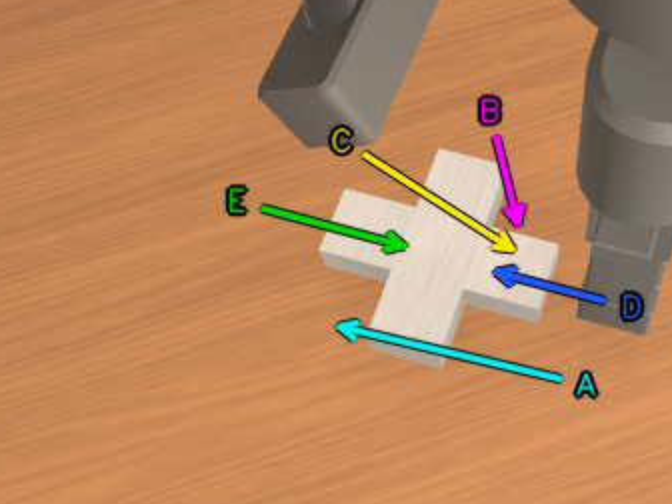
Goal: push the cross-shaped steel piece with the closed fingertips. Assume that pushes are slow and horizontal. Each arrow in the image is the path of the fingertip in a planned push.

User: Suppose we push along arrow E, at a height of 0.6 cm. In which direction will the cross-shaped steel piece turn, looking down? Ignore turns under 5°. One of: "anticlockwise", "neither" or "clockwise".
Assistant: neither
